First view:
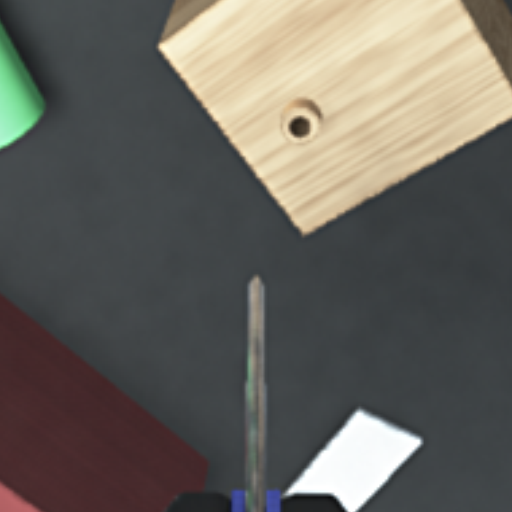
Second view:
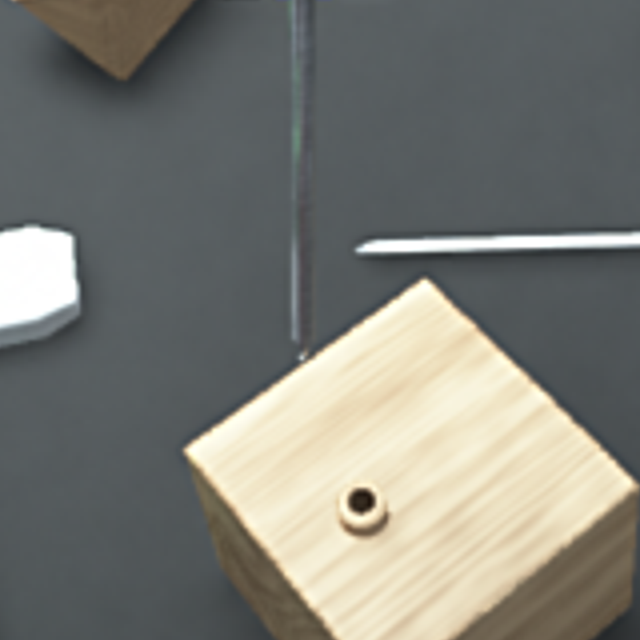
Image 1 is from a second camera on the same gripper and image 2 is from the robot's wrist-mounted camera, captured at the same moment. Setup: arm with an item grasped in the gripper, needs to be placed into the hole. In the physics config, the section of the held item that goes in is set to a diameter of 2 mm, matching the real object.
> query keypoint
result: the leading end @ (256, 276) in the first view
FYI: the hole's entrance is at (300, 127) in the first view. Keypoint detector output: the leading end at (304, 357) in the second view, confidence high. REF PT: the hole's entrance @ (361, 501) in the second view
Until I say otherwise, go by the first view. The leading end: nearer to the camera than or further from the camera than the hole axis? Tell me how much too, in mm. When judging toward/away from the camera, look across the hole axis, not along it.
further, 3.2 mm
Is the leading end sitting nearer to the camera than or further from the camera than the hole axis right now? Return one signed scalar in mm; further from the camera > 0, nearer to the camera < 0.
3.2
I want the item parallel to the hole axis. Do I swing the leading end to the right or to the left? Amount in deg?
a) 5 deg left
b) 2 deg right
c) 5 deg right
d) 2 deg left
c
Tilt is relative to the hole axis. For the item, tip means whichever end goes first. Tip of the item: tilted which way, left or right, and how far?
5° to the left
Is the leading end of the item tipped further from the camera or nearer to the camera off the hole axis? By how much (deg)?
further, 9 deg
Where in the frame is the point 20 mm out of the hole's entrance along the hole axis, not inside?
(288, 196)
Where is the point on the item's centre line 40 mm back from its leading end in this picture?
(255, 446)
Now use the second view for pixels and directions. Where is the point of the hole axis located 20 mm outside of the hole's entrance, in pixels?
(346, 412)
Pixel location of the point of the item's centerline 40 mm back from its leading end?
(302, 52)
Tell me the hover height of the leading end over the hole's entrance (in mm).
35.8 mm
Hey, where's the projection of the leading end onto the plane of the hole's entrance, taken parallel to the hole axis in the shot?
(336, 524)
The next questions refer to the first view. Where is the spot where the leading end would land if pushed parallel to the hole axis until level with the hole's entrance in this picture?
(280, 143)
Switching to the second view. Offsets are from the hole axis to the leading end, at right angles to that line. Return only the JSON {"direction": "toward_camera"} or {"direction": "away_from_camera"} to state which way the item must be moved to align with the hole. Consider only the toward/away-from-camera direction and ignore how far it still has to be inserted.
{"direction": "away_from_camera"}
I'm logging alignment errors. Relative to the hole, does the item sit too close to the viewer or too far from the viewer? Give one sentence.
It sits too close to the viewer.
